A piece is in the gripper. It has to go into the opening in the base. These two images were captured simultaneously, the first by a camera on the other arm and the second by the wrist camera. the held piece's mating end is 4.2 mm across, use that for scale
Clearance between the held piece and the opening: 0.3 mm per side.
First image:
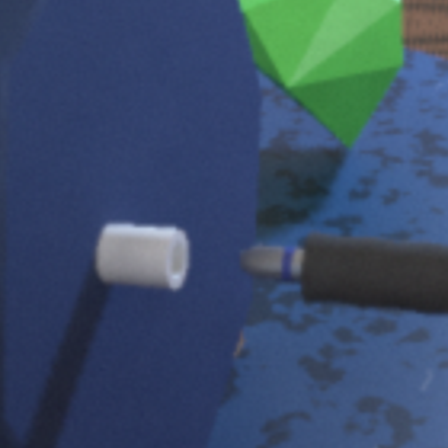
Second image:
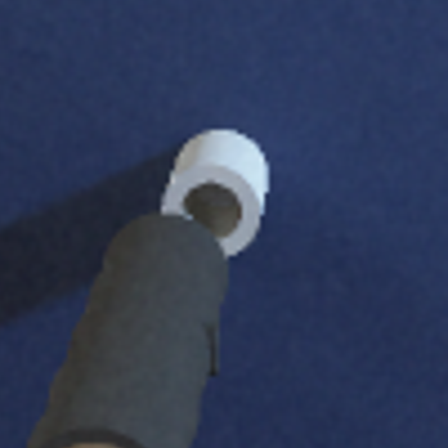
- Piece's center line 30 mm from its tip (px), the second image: (125, 403)
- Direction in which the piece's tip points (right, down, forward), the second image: [0.08, -0.16, 0.98]
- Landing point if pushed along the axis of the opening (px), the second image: (190, 192)
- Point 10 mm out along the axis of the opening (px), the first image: (251, 265)
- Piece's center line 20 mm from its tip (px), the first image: (401, 275)
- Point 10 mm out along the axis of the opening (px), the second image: (199, 255)
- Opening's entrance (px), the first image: (177, 259)
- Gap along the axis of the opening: 9.4 mm
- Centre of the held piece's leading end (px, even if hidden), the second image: (178, 232)
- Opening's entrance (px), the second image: (211, 211)
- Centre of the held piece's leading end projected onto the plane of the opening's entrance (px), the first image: (171, 254)
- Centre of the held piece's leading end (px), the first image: (242, 260)
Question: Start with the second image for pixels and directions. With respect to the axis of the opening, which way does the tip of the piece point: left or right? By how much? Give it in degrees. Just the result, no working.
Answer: 0 deg
